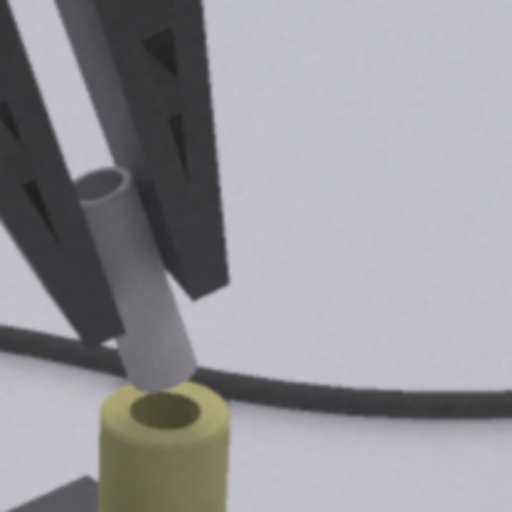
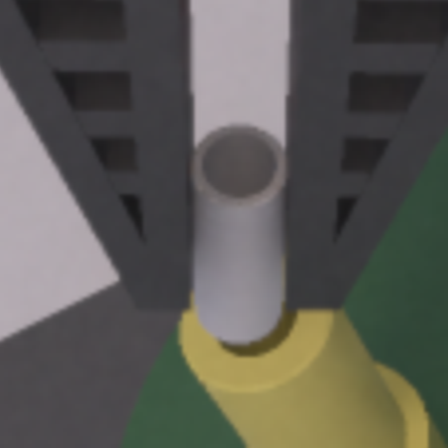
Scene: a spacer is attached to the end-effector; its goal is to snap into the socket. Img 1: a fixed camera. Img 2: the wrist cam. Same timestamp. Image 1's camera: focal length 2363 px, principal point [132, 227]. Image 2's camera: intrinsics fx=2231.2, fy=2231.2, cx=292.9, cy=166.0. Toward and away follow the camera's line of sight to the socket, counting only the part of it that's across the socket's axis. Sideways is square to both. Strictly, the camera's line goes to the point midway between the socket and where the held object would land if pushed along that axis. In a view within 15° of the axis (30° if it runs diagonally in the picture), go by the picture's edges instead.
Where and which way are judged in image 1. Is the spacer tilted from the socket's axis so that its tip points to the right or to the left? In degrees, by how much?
right, 18°
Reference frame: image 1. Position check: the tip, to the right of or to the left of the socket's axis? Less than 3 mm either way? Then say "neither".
neither
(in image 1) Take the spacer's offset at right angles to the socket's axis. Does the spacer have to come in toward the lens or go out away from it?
in
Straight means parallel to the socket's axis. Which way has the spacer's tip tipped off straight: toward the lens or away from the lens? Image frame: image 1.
Away from the lens, by 4°.
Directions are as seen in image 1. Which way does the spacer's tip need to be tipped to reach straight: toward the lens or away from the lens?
Toward the lens, by 4°.
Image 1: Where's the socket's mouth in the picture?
[165, 410]
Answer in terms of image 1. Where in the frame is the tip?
[163, 371]
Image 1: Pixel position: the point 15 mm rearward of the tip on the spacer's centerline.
[120, 250]
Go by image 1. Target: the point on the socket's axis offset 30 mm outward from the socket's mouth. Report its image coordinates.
[173, 145]
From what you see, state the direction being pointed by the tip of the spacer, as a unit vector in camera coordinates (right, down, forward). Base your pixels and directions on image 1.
[0.29, 0.82, 0.49]
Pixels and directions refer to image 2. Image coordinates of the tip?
[238, 303]
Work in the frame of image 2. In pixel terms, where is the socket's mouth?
[254, 317]
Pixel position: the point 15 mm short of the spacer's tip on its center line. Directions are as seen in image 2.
[239, 215]
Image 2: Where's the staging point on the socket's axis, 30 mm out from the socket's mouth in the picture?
[129, 126]
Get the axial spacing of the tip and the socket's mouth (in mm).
4.2 mm
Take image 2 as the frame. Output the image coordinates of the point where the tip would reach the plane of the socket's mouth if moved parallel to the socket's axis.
[254, 327]
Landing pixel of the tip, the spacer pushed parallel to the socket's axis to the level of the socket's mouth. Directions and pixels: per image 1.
[162, 406]
